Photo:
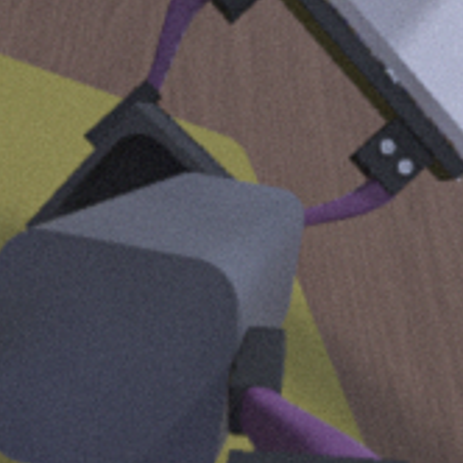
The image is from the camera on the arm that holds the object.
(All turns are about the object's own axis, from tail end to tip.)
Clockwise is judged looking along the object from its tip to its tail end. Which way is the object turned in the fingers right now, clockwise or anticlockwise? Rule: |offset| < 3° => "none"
Anticlockwise
